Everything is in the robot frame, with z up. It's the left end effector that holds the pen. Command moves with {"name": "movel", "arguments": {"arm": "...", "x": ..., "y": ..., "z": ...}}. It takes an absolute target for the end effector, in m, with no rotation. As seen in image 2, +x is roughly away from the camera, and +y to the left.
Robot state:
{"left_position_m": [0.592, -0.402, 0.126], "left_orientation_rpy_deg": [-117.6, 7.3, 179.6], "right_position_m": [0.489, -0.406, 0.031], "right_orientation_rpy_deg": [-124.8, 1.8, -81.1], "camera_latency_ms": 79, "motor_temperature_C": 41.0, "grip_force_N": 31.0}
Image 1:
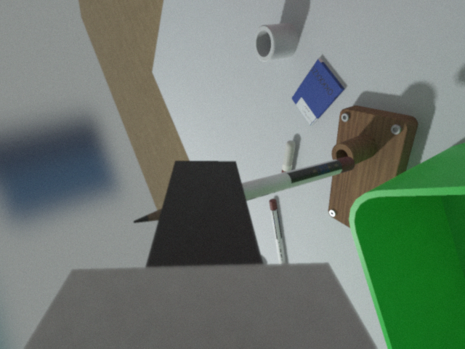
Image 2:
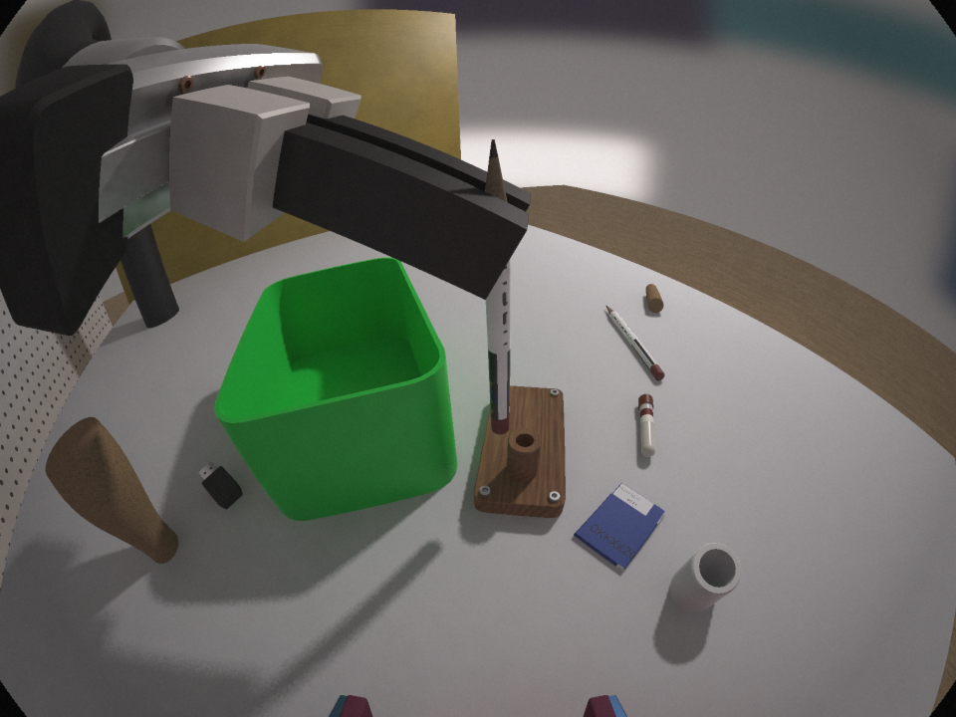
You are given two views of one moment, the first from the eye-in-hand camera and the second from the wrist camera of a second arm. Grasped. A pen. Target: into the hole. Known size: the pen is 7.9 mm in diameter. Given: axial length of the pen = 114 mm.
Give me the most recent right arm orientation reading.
[-124.8, 1.8, -81.1]
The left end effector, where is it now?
[0.592, -0.402, 0.126]
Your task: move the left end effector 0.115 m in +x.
{"name": "movel", "arguments": {"arm": "left", "x": 0.707, "y": -0.402, "z": 0.126}}
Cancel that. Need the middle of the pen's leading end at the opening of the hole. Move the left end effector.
{"name": "movel", "arguments": {"arm": "left", "x": 0.594, "y": -0.413, "z": 0.118}}
